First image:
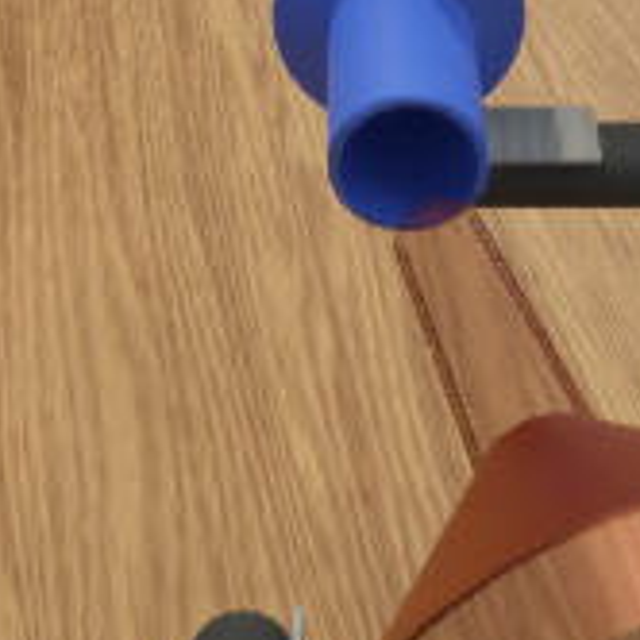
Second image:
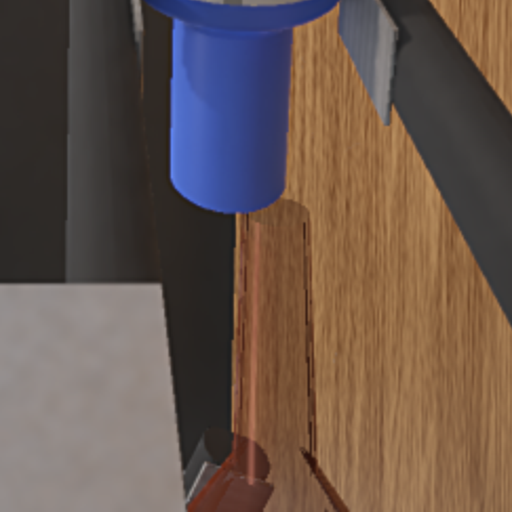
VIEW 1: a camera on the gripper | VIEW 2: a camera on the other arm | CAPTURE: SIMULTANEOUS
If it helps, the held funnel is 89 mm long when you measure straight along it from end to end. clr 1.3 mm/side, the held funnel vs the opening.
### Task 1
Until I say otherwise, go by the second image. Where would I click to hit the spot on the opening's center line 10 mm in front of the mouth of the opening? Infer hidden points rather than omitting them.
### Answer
[225, 231]
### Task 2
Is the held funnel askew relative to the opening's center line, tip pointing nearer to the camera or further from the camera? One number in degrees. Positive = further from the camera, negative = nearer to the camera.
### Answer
+11.8
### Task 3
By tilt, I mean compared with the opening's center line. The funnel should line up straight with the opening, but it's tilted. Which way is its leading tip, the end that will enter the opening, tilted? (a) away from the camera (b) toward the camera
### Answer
a
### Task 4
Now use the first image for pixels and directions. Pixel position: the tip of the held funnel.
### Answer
[438, 237]
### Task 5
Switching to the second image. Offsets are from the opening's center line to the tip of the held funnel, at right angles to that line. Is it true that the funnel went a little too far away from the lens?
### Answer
No
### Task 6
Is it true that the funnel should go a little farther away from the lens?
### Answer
Yes
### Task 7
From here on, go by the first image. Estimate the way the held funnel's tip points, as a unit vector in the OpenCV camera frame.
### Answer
[-0.23, -0.55, 0.80]
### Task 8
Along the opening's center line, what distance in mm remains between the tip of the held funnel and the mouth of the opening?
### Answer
3.7 mm
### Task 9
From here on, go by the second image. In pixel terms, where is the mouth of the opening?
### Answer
[227, 177]
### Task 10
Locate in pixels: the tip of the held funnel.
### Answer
[275, 211]
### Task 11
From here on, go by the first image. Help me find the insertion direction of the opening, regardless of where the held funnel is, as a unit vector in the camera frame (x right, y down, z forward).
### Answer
[-0.02, -0.57, 0.82]
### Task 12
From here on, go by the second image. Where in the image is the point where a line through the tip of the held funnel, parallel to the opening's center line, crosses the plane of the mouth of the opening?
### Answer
[276, 190]
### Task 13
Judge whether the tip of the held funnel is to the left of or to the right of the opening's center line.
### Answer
Right
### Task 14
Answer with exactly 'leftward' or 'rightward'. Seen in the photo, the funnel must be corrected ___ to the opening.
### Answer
leftward
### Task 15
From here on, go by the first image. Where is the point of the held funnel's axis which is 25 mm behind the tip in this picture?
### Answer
[499, 369]
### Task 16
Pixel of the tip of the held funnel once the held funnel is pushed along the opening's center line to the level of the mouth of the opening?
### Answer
[437, 219]
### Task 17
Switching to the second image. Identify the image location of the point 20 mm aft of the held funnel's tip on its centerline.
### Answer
[275, 335]
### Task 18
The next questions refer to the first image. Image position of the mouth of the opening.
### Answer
[408, 166]
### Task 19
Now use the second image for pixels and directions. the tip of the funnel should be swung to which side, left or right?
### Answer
right
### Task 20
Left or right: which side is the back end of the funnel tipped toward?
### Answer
Right
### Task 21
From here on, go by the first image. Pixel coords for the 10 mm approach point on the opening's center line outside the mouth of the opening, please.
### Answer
[411, 215]
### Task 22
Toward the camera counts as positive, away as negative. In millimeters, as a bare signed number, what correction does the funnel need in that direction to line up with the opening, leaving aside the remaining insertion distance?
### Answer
7.6
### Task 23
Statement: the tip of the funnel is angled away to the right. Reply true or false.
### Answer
false
